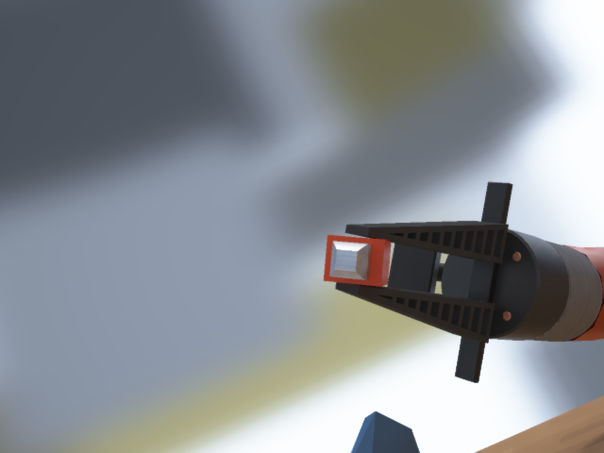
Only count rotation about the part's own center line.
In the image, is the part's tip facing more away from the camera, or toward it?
toward
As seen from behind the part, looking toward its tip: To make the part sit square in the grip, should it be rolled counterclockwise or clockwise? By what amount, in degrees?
5° counterclockwise
